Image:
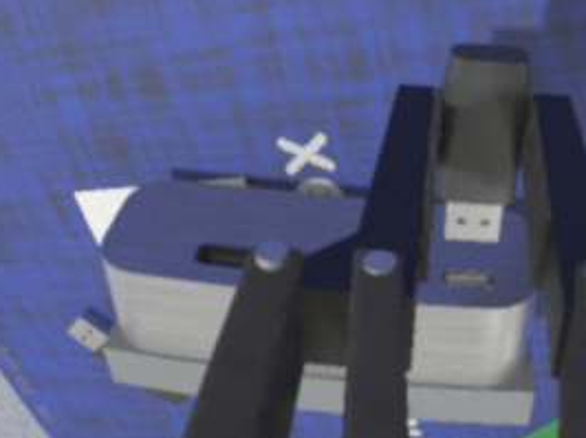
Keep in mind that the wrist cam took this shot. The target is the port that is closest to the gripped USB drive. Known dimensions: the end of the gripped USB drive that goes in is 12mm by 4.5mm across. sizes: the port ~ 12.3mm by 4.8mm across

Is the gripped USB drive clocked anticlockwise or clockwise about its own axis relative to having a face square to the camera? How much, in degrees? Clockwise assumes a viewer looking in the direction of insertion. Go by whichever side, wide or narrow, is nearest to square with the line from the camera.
Anticlockwise, 3.4 degrees

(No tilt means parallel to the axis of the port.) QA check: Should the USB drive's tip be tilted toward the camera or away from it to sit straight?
The tip should be tilted 3.2° toward the camera.

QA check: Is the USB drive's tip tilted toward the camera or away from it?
The tip is tilted 3.2° away from the camera.
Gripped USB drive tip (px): (471, 234)
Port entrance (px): (467, 277)
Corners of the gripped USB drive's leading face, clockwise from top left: (445, 225), (497, 229), (498, 242), (444, 239)
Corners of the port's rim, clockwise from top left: (441, 269), (493, 272), (493, 285), (441, 282)
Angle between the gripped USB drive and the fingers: 84.9 degrees
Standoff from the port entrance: 14.4 mm
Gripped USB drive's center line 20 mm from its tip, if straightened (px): (478, 161)
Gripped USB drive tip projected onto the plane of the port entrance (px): (467, 280)
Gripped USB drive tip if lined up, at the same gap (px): (471, 231)
